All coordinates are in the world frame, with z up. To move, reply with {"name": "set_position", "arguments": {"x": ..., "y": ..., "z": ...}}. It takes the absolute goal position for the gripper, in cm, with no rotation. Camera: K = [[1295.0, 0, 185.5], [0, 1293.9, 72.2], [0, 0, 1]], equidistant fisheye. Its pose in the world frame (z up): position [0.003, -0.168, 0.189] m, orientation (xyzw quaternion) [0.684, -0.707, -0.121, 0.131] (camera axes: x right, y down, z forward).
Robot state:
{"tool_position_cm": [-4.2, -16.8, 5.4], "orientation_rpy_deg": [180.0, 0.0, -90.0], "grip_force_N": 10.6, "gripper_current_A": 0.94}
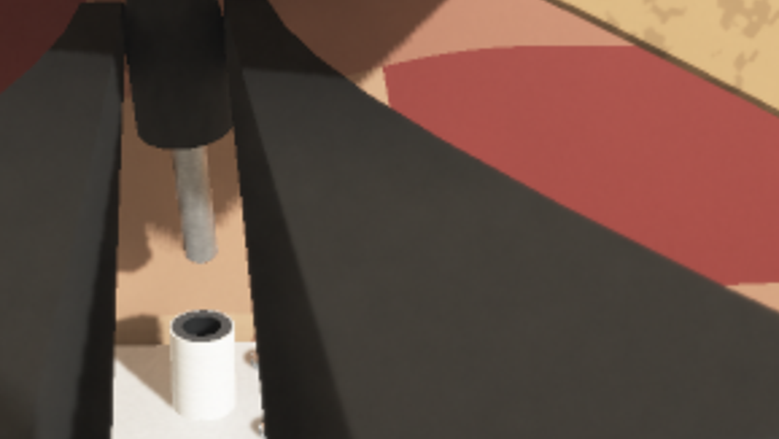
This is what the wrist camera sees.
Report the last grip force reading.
10.6 N
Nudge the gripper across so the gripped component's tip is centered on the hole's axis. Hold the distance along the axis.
{"name": "set_position", "arguments": {"x": -4.2, "y": -16.8, "z": 5.6}}
